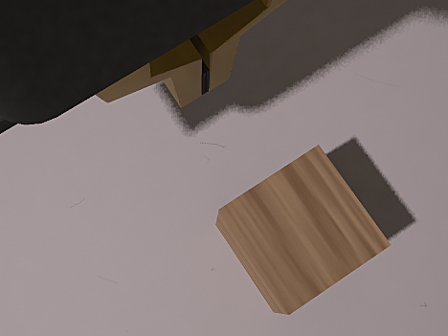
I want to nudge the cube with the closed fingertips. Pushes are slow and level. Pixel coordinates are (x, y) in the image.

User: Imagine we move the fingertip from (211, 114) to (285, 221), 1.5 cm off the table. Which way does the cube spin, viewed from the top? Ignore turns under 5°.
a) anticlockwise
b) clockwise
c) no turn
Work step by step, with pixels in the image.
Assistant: In the image, it goes mostly down.
The center of mass is at (294, 233).
The push's line passes through the center of mass.
Pushing down, through the center of mass, slides it with almost no turn.
Answer: c
